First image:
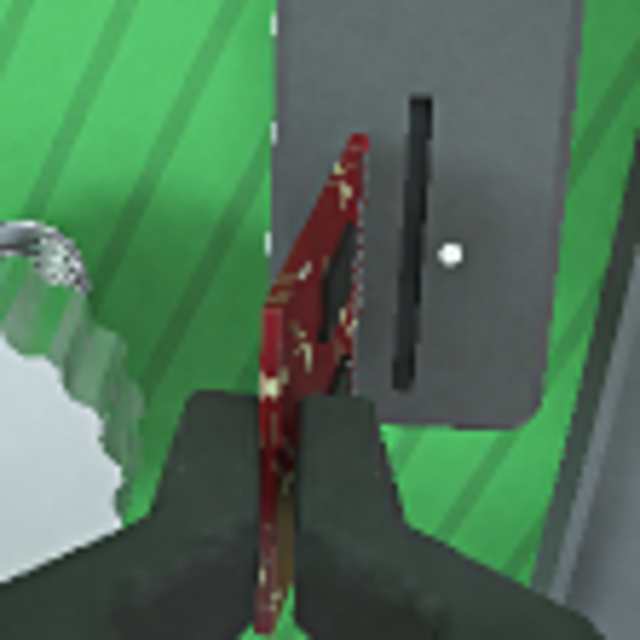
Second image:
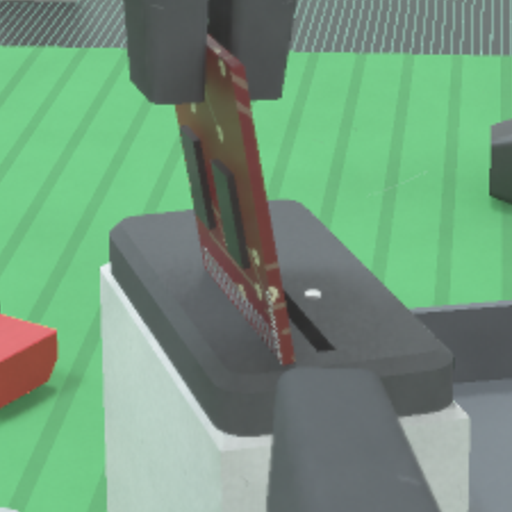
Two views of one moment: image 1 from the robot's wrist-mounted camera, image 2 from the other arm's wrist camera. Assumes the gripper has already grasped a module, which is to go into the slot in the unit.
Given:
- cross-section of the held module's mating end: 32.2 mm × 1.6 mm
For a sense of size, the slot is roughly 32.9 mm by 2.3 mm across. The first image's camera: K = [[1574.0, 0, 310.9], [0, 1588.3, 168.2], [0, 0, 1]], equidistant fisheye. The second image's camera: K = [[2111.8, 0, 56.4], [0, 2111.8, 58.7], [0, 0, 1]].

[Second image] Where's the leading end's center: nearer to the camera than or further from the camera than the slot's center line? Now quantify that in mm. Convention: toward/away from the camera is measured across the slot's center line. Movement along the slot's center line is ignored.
nearer, 5.3 mm
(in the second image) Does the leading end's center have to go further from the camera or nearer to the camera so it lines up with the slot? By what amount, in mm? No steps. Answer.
further, 5.3 mm
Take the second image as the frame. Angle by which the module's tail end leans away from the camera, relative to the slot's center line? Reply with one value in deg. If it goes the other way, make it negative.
-2
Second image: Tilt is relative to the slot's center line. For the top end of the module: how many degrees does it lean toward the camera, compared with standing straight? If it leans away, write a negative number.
+2°
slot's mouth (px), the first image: x=411, y=250
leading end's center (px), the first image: x=353, y=281
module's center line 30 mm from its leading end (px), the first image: x=287, y=437
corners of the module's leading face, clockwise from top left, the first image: x=352, y=132, x=368, y=134, x=353, y=418, x=338, y=416
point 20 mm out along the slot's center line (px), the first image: x=412, y=350
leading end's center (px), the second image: x=247, y=313
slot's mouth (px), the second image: x=282, y=299
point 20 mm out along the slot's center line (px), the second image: x=281, y=148
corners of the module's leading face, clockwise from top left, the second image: x=205, y=269, x=216, y=266, x=295, y=363, x=283, y=366
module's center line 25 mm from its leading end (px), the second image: x=214, y=126
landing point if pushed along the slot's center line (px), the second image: x=247, y=316
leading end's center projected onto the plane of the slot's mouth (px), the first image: x=353, y=280
